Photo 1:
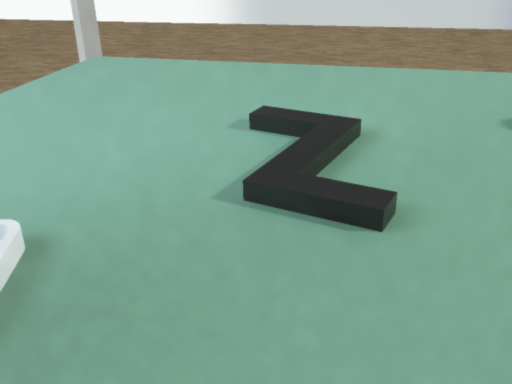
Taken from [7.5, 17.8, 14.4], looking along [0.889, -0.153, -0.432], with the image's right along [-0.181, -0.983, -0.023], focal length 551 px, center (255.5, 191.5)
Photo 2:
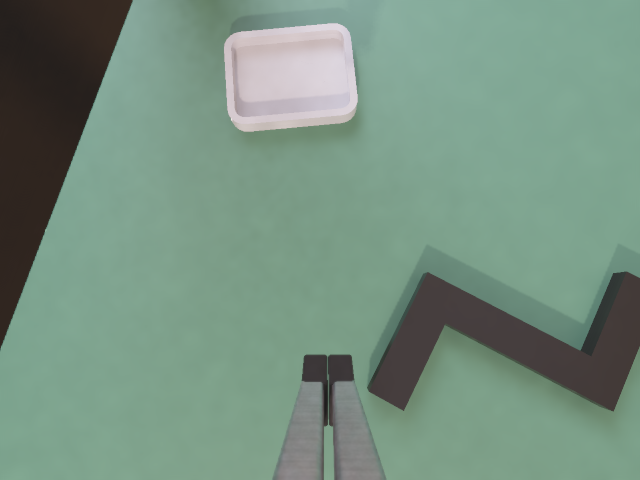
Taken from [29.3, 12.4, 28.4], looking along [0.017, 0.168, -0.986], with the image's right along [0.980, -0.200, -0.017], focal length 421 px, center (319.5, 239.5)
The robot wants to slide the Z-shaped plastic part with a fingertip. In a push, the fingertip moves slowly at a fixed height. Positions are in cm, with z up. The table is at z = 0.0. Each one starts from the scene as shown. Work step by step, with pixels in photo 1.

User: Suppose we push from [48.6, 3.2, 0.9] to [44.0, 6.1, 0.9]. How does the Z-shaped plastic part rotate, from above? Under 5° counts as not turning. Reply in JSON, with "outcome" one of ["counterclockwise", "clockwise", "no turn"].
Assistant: Center of mass: [309, 154]
Path: [344, 111] to [327, 132]
Looking along the push, its line passes 0.2 cm left of the center of mass.
That leaves almost no lever to turn it.
Answer: {"outcome": "no turn"}

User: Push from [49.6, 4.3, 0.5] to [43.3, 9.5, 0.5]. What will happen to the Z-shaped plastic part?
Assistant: Center of mass: [309, 154]
Path: [328, 112] to [284, 144]
Looking along the push, its line passes 2.5 cm right of the center of mass.
Pushing on the right turns it counterclockwise.
Answer: It slides, and turns counterclockwise by about 15° (seen from above).
